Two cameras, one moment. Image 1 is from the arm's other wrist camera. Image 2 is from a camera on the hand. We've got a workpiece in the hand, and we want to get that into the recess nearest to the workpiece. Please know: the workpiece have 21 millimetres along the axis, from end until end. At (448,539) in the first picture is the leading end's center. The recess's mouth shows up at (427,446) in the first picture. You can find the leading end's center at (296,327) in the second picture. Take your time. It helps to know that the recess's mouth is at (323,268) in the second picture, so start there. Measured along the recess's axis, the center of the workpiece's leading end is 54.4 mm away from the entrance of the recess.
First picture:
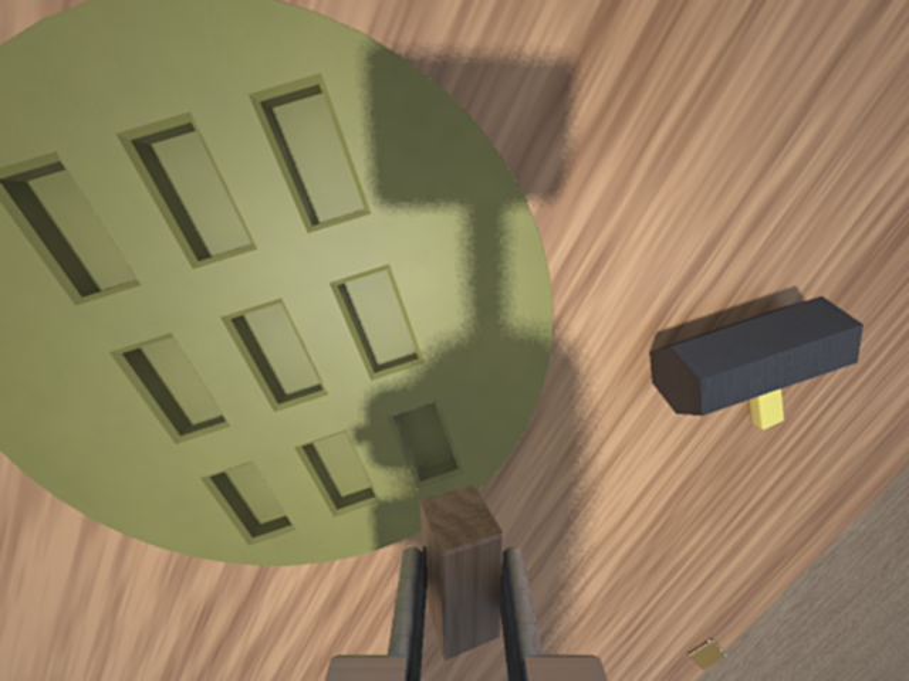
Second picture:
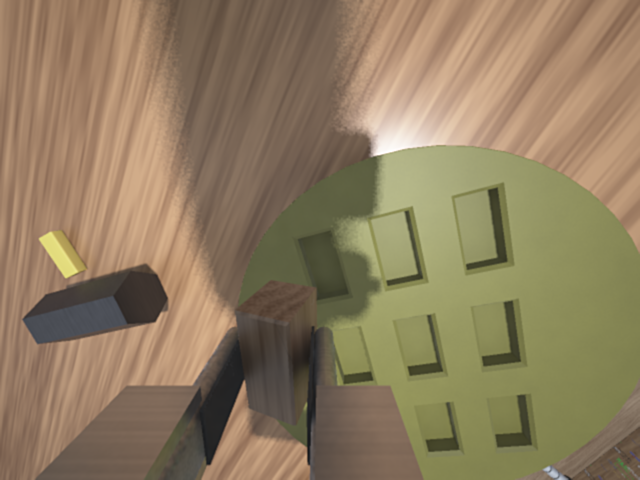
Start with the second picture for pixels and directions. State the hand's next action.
Tilt the workpiece's rear end 11° right and 7° closer to the camera, pivoting on its leading end. Twist it 16° counterclockwise, as seen from its rear end. Shift the workpiece 2.2 mm right and 4.5 mm closer to the camera. Then guide it straight in.
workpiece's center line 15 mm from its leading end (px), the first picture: (465,579)
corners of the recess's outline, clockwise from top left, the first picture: (392,418), (434,404), (459,471), (420,484)
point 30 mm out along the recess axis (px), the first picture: (431,493)
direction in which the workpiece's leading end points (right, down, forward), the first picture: [-0.34, -0.25, 0.90]
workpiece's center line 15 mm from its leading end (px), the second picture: (276,356)
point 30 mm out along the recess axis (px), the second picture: (315,290)
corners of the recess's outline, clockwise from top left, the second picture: (296,239), (330,231), (348,295), (316,302)
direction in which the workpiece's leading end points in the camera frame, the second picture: [0.34, -0.29, 0.89]
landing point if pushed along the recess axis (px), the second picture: (317,273)
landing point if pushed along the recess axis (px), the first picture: (434,439)
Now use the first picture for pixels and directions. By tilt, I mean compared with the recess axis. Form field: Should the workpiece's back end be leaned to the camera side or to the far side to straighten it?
The back end should be leaned 3° to the far side.
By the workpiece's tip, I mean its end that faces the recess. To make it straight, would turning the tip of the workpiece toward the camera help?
Yes
